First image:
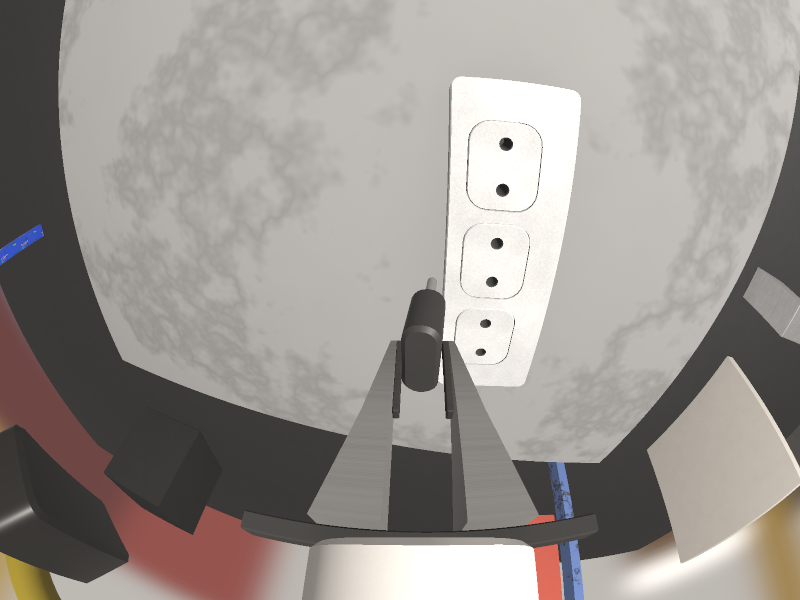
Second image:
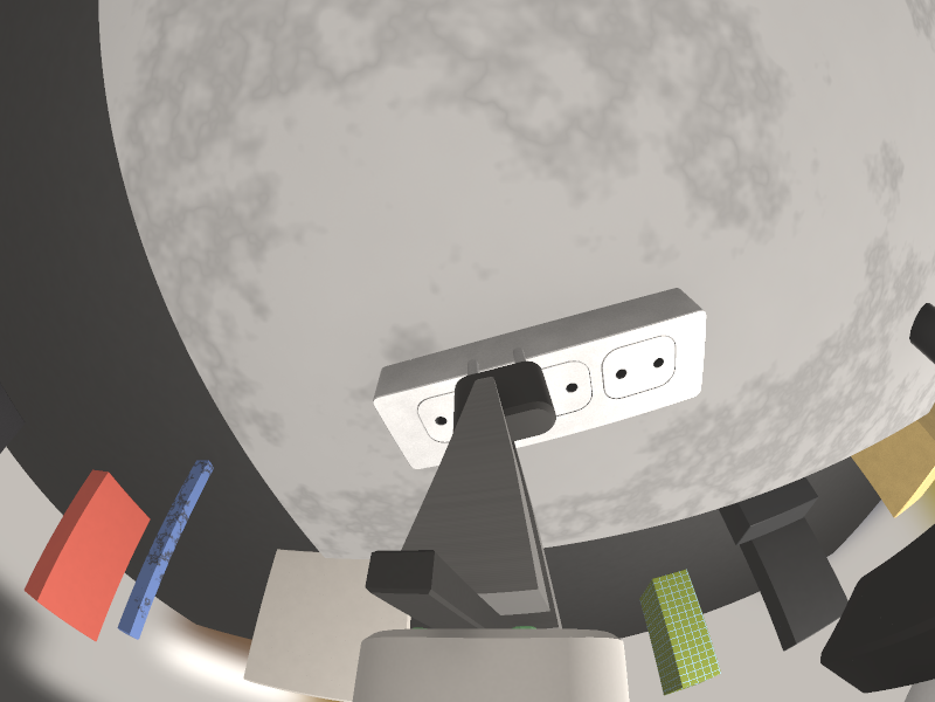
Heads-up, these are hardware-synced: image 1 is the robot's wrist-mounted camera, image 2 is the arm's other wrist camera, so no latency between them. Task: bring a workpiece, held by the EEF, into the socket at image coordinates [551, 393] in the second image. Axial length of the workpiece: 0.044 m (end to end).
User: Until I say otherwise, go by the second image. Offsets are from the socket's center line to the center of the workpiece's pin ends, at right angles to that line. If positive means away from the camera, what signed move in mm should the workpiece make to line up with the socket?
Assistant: +27.1 mm

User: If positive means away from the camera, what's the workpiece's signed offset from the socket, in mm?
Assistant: -27.1 mm

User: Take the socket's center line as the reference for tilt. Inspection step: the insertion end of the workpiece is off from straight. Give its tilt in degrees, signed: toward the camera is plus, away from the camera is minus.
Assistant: -3°

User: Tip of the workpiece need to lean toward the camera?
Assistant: Yes

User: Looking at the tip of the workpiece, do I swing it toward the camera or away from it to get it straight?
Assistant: Toward

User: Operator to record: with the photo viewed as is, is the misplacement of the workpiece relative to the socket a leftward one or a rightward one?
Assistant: Leftward

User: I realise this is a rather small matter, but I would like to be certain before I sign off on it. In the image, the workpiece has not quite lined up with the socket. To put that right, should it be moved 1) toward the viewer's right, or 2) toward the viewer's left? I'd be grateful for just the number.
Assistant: 1
